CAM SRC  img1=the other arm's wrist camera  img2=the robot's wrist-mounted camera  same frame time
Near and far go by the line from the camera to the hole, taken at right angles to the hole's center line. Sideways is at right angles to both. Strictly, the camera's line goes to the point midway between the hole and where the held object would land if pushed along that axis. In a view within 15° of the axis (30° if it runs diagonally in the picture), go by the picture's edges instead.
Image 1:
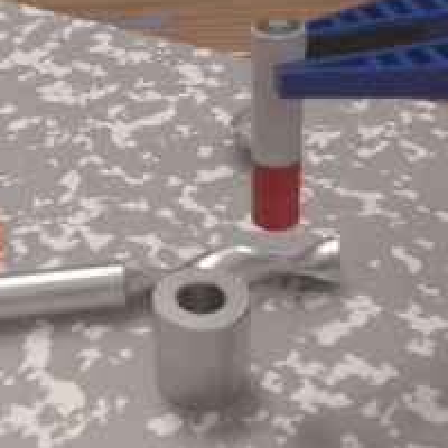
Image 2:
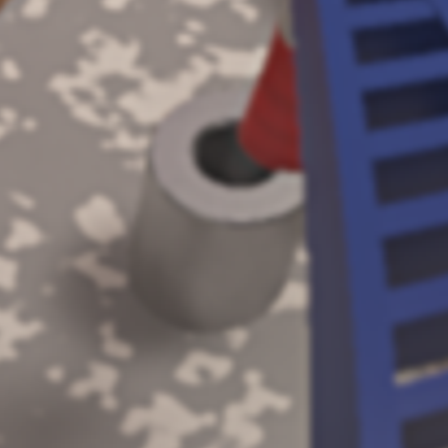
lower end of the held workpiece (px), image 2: [285, 138]
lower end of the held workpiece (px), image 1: [275, 220]
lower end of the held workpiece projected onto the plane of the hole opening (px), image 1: [271, 295]
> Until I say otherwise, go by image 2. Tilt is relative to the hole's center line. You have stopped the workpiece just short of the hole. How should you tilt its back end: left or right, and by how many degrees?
Left, 6°
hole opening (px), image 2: [238, 152]
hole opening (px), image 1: [201, 296]
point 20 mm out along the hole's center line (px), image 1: [201, 227]
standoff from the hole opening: 21.3 mm
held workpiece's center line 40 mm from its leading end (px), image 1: [278, 45]
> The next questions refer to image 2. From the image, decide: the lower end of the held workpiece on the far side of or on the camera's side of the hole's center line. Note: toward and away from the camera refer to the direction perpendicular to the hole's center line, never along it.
camera's side
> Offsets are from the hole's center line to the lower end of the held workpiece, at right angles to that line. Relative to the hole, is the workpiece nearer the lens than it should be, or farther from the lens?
Nearer
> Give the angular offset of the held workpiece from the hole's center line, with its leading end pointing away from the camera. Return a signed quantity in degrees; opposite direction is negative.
-3
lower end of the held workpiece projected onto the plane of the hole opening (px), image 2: [251, 252]
